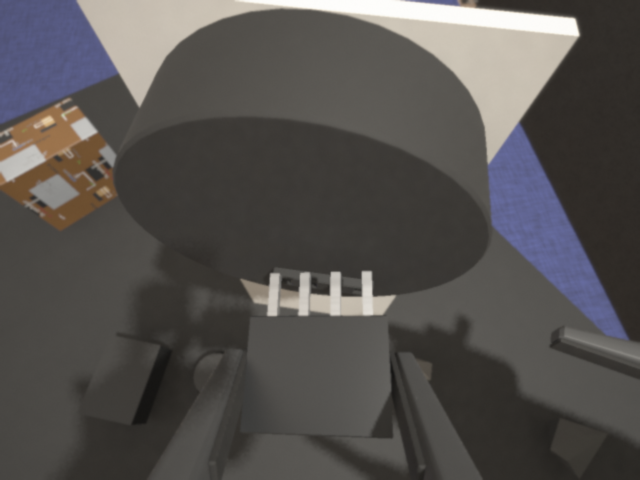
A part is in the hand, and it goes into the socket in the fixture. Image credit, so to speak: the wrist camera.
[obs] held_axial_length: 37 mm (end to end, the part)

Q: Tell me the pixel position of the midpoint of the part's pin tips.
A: [320, 273]
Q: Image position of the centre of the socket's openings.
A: [322, 286]
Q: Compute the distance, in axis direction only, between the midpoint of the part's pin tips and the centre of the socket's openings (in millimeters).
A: 2.8 mm
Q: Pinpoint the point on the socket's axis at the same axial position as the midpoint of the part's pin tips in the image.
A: [320, 295]
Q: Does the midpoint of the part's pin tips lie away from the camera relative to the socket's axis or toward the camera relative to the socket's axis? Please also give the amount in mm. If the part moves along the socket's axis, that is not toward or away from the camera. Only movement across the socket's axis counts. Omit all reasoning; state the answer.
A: Toward, 19.8 mm
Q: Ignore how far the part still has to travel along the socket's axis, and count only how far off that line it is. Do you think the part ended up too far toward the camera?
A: Yes
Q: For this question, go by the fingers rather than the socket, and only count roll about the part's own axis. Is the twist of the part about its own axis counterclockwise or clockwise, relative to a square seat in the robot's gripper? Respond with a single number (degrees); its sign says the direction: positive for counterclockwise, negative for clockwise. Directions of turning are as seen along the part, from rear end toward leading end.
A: 8
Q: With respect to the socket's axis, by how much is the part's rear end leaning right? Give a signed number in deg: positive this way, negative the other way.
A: 7
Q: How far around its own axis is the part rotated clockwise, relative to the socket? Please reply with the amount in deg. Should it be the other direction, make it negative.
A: -8
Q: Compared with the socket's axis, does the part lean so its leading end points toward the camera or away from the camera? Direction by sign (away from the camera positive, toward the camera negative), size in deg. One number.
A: -3
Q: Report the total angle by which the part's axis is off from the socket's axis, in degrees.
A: 8°
